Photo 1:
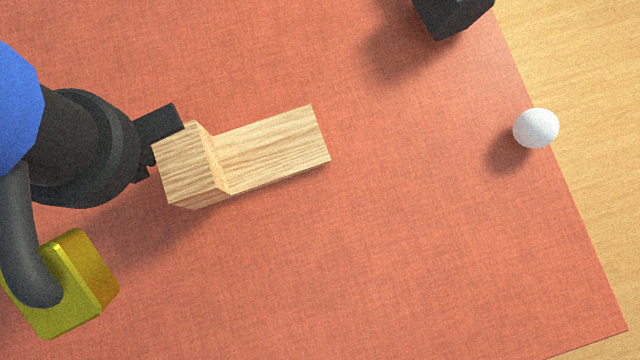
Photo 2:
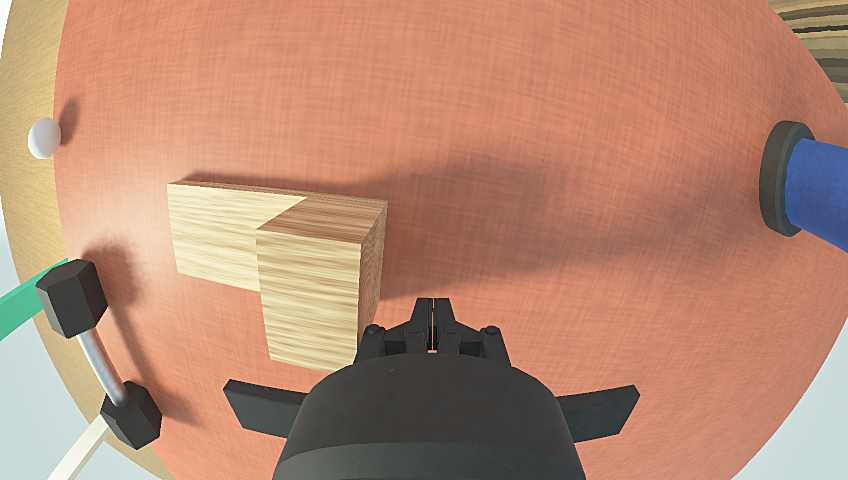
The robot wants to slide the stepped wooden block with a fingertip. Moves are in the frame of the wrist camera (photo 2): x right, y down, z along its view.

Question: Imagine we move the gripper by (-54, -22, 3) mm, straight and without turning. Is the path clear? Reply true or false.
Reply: false
